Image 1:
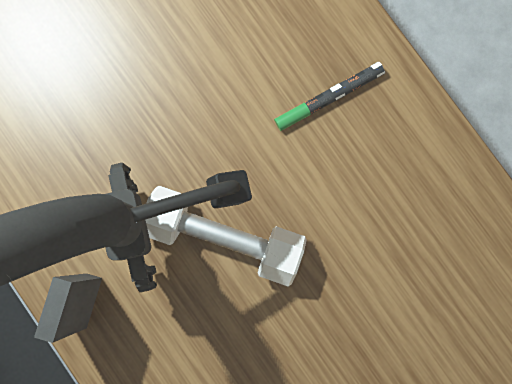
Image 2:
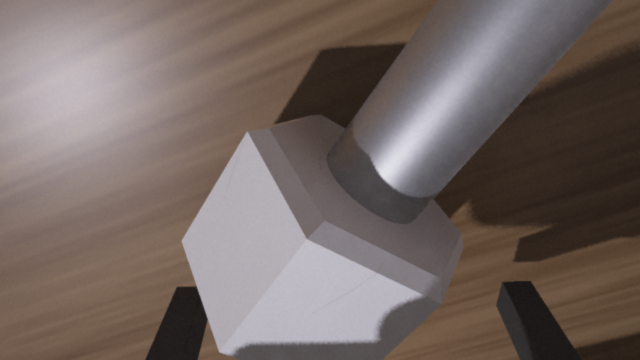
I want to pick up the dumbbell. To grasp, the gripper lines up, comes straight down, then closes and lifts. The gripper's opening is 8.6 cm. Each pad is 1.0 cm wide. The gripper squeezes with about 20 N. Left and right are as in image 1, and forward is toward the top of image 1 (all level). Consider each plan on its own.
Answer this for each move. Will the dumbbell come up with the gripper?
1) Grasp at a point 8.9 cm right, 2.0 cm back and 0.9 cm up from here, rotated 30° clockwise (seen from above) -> Yes
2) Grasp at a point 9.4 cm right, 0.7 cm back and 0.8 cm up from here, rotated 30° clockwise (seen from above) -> Yes
